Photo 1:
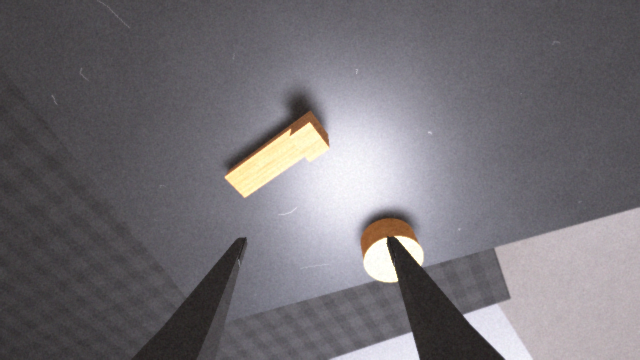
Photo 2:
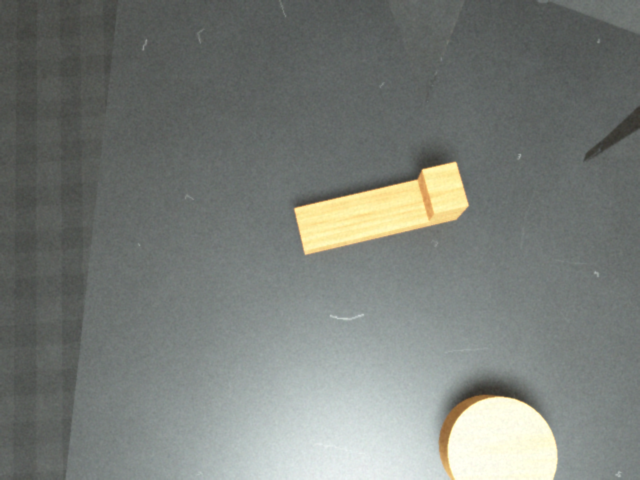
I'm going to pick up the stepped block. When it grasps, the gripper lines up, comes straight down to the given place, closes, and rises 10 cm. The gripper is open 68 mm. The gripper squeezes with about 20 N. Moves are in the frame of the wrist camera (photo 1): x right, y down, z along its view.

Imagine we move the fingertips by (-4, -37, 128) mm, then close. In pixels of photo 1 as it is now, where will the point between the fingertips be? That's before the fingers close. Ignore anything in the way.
(313, 171)

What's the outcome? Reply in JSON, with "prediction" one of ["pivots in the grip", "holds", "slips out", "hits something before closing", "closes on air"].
{"prediction": "closes on air"}

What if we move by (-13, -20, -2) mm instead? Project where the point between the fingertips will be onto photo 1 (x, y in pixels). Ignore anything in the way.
(291, 199)

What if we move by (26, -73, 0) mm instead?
(371, 90)
